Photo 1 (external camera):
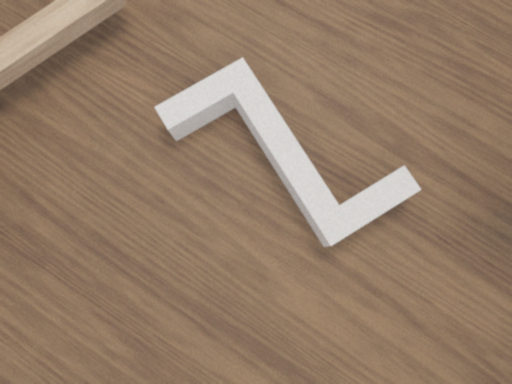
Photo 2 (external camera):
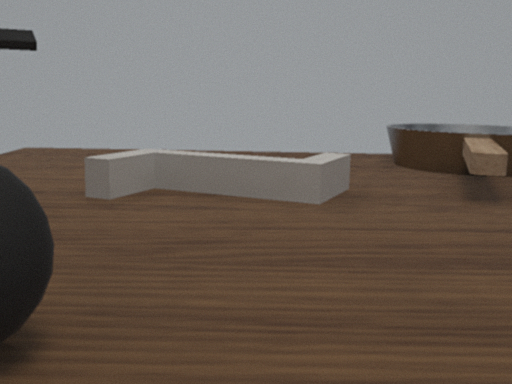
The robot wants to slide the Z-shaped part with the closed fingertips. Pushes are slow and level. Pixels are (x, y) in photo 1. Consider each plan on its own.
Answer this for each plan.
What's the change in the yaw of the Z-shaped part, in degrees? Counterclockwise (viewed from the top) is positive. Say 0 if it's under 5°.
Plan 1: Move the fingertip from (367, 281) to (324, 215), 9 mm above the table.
0
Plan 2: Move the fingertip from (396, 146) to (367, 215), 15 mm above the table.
-21
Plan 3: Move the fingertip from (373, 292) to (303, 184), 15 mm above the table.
0
